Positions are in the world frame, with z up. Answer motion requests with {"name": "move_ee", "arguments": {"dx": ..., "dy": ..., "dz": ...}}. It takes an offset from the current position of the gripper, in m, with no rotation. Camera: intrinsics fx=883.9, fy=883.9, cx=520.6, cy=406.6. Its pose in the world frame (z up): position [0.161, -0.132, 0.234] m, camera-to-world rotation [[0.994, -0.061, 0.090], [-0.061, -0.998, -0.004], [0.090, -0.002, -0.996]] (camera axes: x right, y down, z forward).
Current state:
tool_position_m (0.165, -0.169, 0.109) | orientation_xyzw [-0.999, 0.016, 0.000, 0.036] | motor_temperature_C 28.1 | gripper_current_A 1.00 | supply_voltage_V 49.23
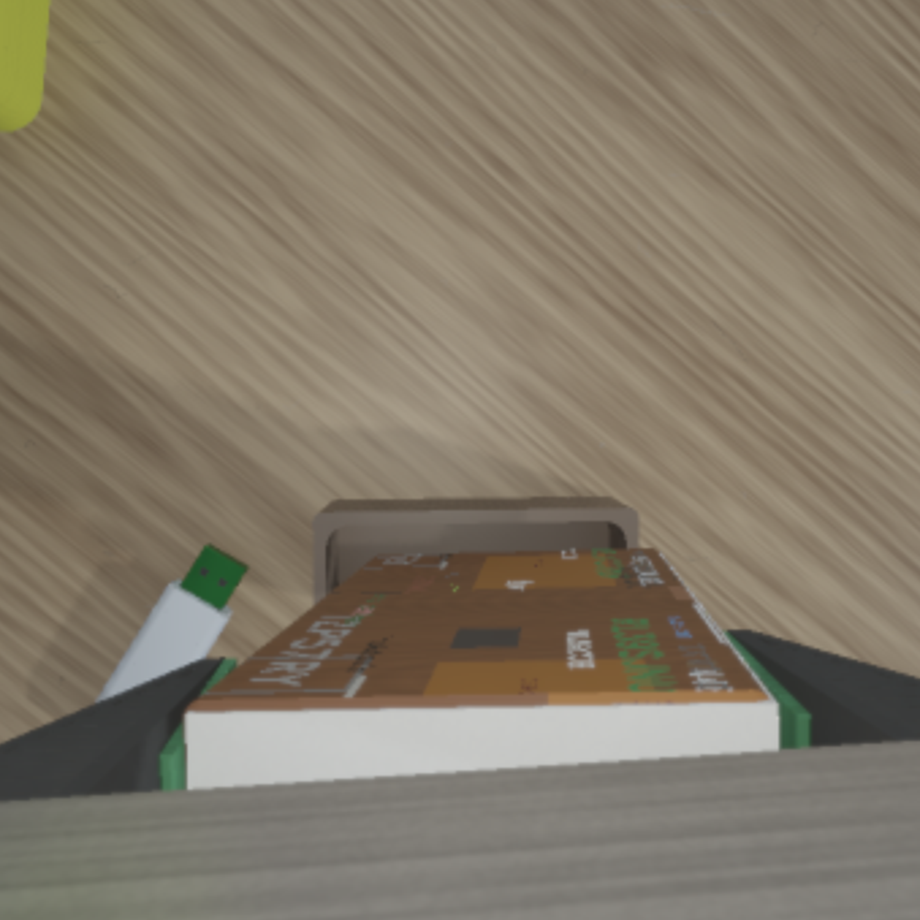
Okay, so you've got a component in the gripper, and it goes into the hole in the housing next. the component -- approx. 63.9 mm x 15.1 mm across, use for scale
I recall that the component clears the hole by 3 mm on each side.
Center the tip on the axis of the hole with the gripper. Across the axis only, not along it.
{"name": "move_ee", "arguments": {"dx": -0.008, "dy": 0.002, "dz": 0.000}}
